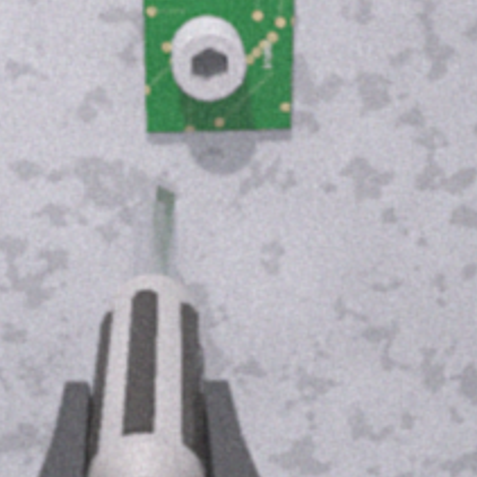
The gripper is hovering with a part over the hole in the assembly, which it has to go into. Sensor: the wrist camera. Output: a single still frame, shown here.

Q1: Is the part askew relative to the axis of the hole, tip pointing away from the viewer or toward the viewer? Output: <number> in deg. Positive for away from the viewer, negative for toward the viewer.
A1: 4.1

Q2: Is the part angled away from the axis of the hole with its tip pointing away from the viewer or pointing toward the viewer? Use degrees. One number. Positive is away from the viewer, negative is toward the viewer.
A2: 4.1

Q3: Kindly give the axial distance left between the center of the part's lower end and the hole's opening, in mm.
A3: 24

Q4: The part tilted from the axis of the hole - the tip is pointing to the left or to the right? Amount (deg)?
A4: 1.6° right

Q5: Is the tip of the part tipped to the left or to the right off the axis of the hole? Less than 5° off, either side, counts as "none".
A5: none

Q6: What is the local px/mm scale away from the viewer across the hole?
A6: 4.4

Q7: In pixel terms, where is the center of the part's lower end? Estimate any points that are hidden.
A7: [156, 202]

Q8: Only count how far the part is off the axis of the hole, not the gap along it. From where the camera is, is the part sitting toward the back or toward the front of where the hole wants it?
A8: back

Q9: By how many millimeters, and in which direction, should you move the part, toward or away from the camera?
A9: 19 mm toward the camera

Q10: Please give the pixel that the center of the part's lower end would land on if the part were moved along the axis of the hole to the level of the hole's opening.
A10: [154, 155]

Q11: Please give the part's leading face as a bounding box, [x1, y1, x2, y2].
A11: [141, 186, 172, 217]

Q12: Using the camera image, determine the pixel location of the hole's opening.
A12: [209, 66]

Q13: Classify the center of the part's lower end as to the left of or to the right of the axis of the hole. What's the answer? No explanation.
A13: Left

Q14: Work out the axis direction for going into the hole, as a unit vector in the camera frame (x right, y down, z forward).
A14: [0.02, -0.39, 0.92]
